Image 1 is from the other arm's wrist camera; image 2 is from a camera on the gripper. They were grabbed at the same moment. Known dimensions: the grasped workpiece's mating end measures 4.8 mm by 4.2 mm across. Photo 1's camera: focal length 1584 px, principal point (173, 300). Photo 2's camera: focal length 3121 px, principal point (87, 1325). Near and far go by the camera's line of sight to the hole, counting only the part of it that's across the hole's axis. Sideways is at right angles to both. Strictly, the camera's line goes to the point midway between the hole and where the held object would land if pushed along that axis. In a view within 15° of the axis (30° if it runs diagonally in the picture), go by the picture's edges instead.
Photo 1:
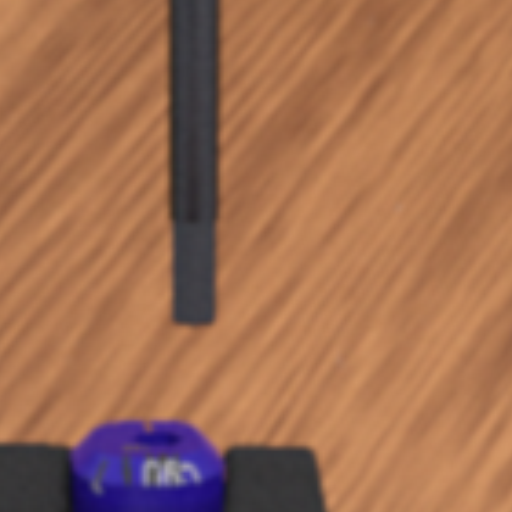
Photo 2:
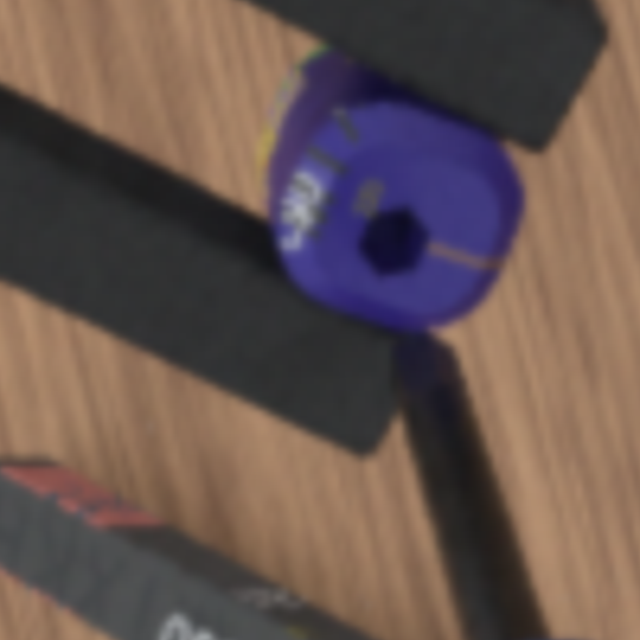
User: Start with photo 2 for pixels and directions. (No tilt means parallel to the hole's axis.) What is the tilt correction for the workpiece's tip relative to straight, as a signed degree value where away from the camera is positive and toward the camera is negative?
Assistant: -2°

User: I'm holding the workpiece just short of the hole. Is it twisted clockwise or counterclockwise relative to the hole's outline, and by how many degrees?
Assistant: Counterclockwise, 20 degrees.

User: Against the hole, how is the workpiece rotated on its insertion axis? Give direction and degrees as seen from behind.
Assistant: Anticlockwise 20°

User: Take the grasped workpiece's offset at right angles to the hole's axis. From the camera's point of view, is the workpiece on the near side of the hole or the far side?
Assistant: The far side.

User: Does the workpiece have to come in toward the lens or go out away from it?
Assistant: in
